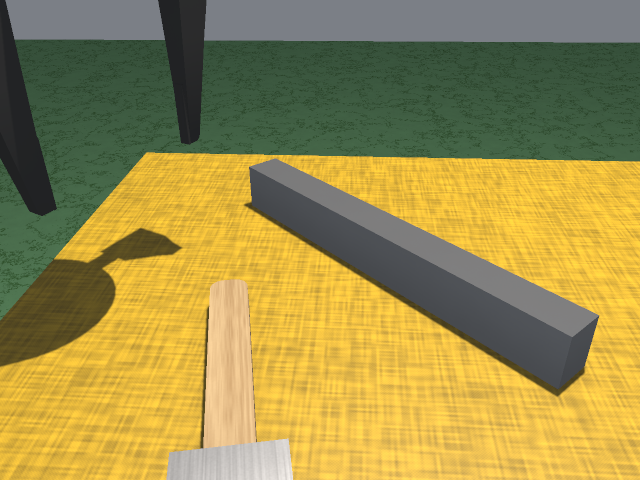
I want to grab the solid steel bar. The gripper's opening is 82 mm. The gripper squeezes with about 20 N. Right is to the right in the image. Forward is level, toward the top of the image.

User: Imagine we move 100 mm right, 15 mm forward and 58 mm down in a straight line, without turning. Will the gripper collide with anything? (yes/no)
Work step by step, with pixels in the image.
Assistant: Path of the gripper's tip: [126, 172] to [339, 259]
Height above the table: 65 mm to 7 mm
After 76 mm, a finger hits the solid steel bar at [317, 200].
Answer: yes
